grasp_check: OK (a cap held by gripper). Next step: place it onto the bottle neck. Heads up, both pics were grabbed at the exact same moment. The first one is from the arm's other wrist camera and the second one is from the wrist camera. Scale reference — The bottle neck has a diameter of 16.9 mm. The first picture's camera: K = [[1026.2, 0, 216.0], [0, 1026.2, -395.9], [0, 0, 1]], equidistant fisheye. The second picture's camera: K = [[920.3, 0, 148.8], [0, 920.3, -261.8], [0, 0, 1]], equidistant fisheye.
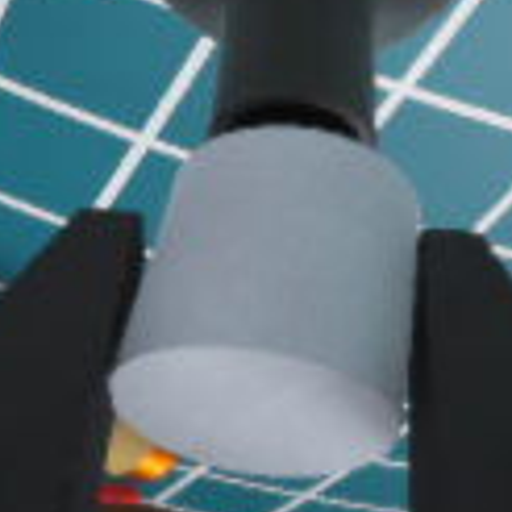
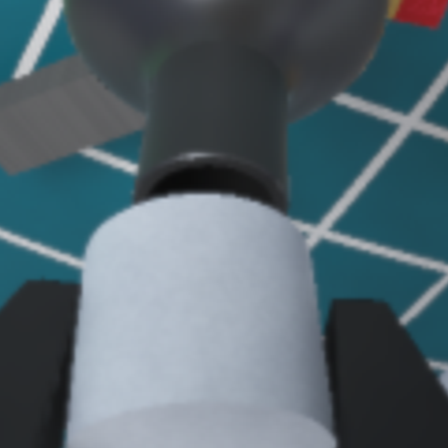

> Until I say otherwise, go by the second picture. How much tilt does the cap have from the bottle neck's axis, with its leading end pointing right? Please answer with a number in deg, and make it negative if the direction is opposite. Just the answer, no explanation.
-5

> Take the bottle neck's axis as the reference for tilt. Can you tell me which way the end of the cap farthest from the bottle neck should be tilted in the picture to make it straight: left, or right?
Left

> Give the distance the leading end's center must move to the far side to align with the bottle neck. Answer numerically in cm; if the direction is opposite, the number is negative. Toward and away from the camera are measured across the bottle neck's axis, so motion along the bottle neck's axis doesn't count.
0.0

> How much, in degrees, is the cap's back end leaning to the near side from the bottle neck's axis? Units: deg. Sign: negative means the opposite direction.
0
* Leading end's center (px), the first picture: (295, 206)
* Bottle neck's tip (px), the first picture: (291, 149)
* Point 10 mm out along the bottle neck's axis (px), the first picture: (285, 226)
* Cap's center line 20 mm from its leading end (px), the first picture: (259, 384)
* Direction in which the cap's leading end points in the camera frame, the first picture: [0.19, -0.30, 0.93]
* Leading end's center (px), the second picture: (197, 264)
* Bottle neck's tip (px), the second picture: (210, 208)
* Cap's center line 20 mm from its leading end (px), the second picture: (200, 430)
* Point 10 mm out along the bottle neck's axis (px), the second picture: (204, 279)
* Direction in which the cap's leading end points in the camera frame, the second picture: [0.02, -0.32, 0.95]
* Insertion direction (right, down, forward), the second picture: [0.11, -0.31, 0.94]
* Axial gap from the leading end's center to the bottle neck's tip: 0.8 cm
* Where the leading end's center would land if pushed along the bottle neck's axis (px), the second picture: (202, 211)
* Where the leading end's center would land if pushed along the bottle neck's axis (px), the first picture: (299, 146)
